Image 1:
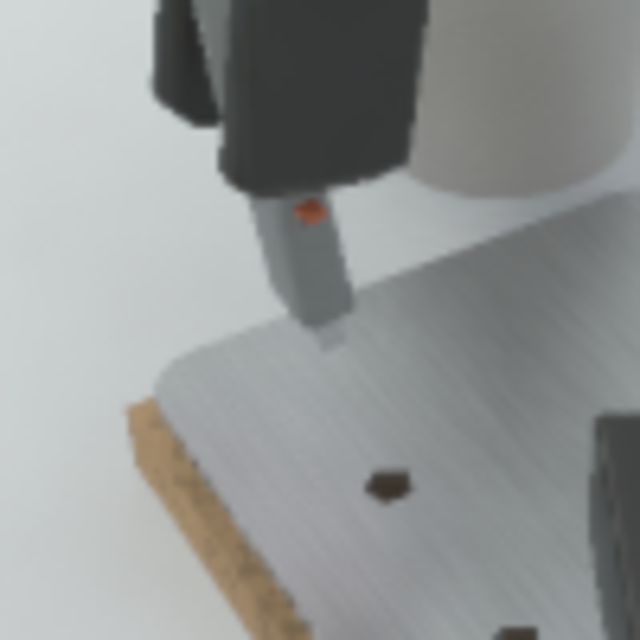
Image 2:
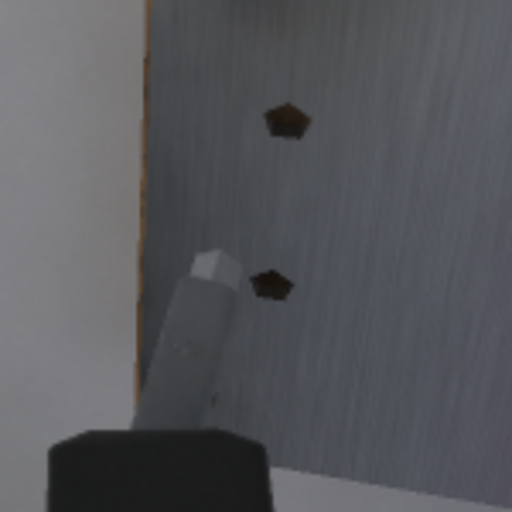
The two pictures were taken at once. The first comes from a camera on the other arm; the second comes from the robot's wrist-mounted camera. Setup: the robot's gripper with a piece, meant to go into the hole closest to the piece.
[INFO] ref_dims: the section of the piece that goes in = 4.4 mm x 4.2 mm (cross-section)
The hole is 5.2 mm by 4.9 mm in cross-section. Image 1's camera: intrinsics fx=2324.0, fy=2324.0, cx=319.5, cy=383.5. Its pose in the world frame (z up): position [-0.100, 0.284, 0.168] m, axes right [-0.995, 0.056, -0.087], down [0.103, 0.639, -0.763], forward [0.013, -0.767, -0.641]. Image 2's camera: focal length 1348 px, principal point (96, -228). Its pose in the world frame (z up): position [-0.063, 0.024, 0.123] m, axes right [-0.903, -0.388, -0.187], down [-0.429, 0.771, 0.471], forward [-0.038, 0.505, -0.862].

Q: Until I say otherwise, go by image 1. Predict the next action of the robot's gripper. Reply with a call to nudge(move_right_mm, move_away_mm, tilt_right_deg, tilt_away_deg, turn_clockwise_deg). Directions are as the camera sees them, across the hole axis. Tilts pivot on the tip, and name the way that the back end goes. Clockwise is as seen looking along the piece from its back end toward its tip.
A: nudge(4.7, 1.5, 6, 4, 0)
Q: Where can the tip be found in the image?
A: (323, 337)
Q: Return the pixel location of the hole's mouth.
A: (389, 485)
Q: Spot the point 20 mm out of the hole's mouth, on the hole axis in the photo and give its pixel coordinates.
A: (374, 326)
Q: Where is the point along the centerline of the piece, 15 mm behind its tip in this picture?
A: (292, 214)
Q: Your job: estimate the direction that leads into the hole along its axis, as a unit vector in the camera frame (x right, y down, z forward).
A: [0.09, 0.76, 0.64]
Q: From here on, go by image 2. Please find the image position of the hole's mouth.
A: (287, 122)
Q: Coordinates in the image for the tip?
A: (219, 265)
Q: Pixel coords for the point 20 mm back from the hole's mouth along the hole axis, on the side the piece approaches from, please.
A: (273, 271)
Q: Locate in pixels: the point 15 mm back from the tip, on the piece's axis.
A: (178, 405)
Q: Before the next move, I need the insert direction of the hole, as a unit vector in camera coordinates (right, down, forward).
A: [0.19, -0.47, 0.86]
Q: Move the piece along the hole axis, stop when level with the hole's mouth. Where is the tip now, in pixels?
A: (240, 112)
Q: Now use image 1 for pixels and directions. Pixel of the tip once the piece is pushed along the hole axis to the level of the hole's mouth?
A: (342, 501)
